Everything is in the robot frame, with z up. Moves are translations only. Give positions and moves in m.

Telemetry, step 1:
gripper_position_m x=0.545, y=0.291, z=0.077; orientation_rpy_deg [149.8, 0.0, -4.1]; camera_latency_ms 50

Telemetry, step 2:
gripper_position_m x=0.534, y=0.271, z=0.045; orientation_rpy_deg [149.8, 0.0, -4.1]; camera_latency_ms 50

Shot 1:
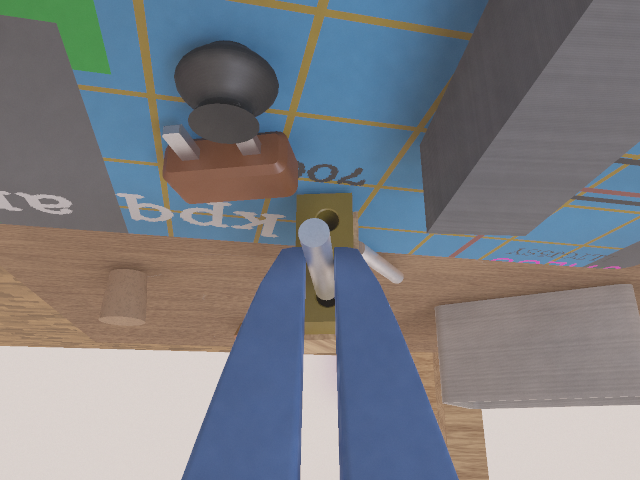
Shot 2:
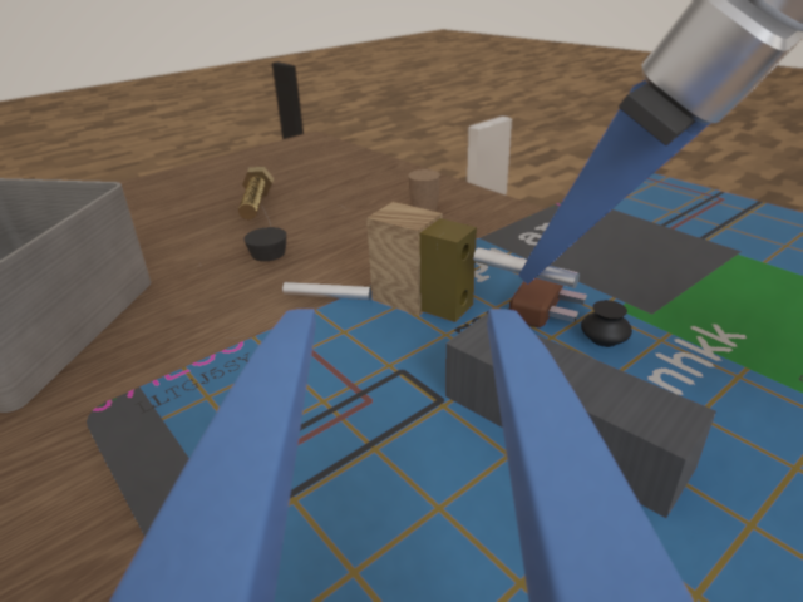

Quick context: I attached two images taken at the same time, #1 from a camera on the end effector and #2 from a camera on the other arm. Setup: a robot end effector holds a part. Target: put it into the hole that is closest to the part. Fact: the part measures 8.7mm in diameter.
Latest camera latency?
50 ms
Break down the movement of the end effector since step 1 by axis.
x=-0.011, y=-0.020, z=-0.032
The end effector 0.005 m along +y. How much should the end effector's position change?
x=0.000, y=0.005, z=0.000
